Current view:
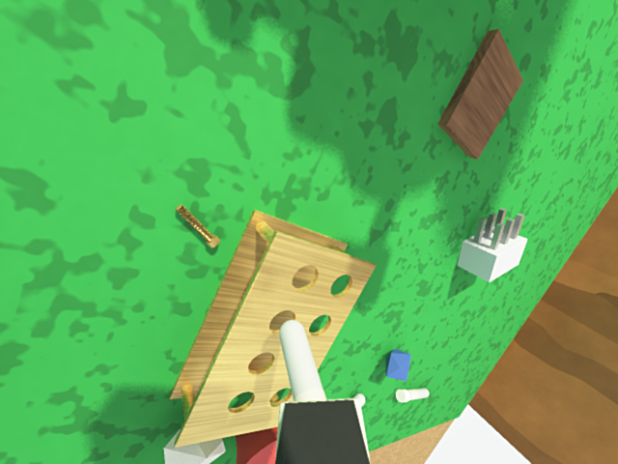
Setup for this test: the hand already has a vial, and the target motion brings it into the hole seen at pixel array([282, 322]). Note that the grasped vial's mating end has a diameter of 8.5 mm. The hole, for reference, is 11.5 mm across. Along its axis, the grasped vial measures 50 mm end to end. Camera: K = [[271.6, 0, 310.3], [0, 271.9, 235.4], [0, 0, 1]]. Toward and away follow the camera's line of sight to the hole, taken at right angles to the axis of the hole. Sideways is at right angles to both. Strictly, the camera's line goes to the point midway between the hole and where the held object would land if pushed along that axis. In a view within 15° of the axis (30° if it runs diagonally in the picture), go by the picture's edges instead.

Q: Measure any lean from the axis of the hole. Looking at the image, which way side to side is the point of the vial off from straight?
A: Right
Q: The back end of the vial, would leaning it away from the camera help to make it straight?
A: No
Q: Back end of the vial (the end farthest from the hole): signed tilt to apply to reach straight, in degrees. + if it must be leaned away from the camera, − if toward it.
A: -3.9°
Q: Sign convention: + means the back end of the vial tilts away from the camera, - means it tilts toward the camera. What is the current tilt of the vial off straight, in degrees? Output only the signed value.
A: +3.9
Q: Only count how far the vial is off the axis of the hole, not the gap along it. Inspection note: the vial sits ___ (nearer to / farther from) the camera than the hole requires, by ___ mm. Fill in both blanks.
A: Nearer to, 11 mm
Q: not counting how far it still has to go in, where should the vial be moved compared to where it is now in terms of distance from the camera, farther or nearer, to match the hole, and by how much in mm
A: farther, 11 mm
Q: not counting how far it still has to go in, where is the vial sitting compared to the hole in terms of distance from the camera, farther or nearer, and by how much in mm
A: nearer, 11 mm
